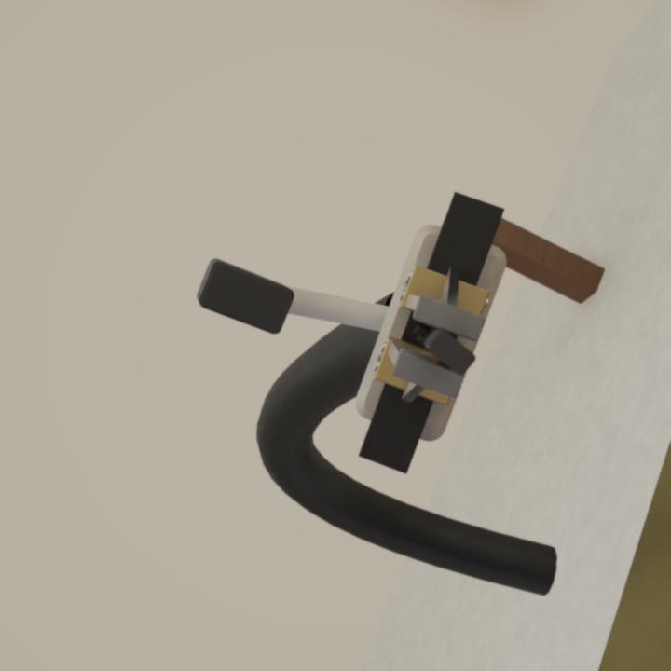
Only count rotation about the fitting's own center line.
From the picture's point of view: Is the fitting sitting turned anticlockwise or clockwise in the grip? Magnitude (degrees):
clockwise, 20 degrees
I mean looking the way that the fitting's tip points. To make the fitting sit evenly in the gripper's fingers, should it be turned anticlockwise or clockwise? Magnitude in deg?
clockwise, 20 degrees
